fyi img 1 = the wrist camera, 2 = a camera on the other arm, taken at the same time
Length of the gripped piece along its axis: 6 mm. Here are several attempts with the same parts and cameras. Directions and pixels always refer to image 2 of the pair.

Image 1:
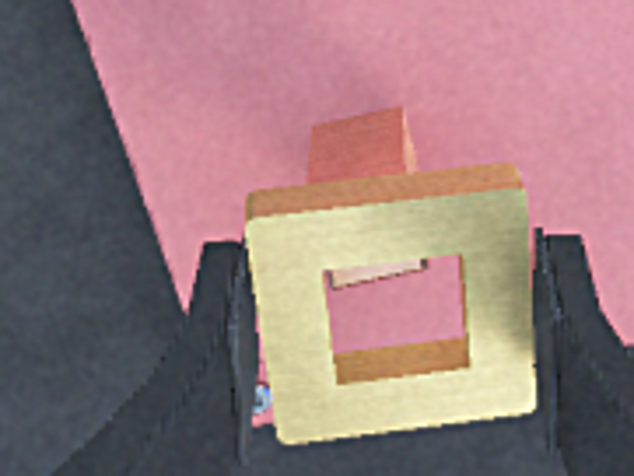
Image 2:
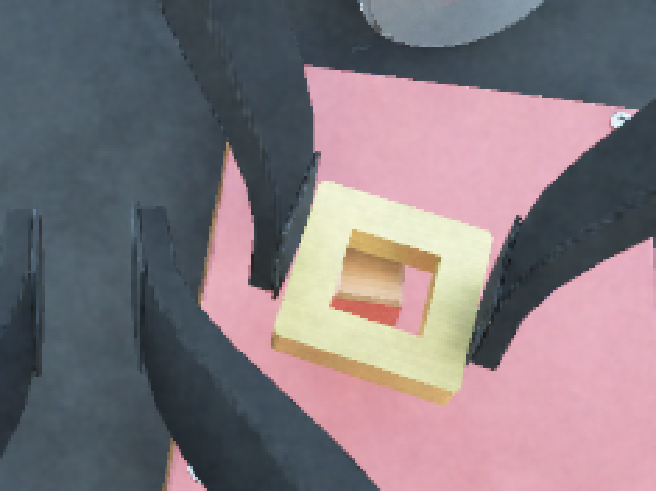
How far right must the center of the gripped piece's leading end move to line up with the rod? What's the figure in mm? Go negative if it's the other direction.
-2
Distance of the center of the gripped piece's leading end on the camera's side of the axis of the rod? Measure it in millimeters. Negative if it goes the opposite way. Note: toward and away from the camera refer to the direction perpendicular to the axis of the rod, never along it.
6

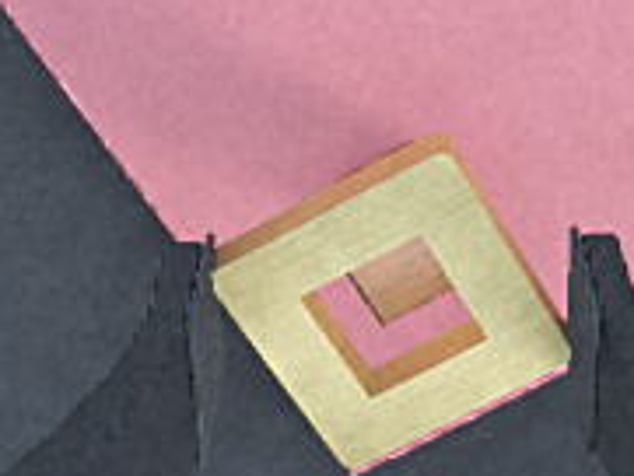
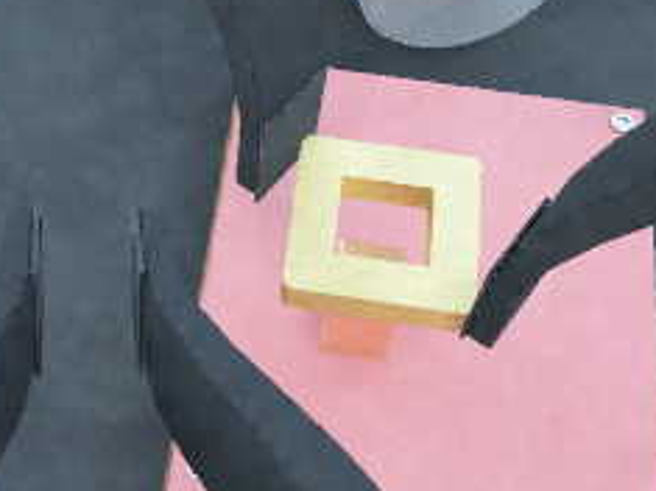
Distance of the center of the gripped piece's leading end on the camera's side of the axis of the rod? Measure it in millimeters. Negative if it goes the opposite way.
-2

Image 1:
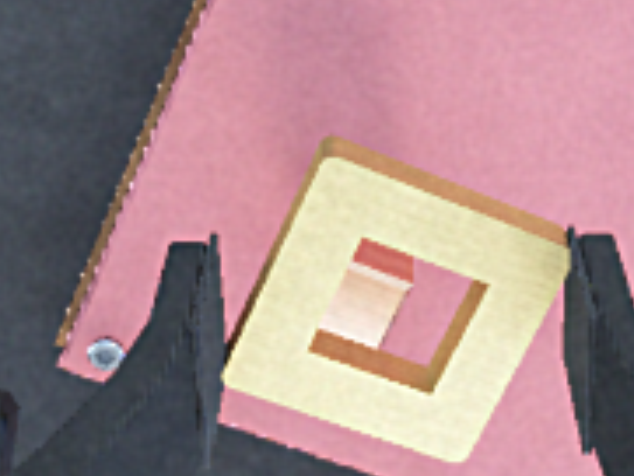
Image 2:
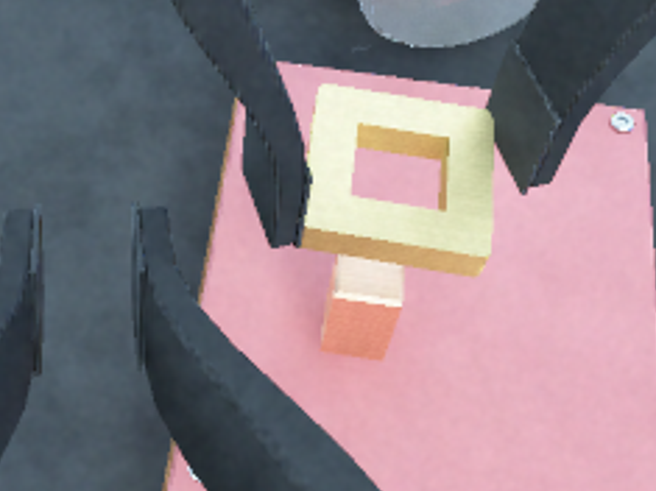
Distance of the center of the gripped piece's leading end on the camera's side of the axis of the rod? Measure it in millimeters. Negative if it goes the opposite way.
-10
